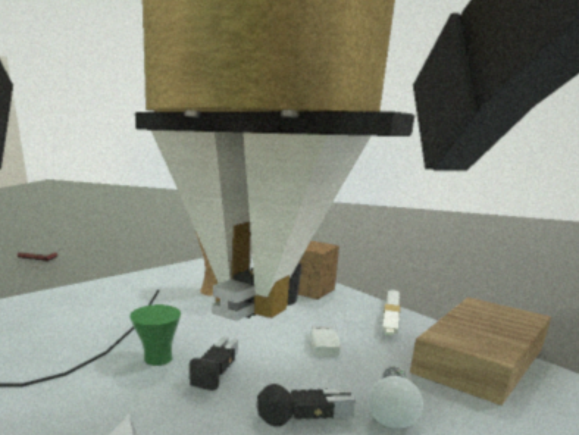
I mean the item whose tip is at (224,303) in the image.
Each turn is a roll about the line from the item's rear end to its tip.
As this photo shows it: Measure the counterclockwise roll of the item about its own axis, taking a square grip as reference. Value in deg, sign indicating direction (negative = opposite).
-2
